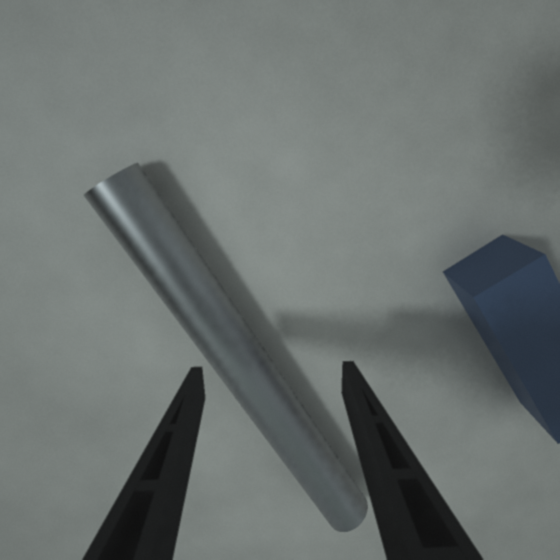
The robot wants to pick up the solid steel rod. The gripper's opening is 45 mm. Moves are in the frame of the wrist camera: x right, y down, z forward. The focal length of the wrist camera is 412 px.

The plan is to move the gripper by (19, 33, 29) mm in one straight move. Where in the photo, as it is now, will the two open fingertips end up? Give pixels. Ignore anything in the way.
(264, 449) and (377, 444)

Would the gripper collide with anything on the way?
No.

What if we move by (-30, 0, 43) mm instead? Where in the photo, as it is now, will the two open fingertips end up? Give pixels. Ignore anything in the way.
(153, 357) and (258, 353)

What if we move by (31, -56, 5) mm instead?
(297, 213) and (429, 209)

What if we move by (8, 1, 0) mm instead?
(229, 385) and (366, 380)

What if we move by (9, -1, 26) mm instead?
(238, 363) and (353, 359)
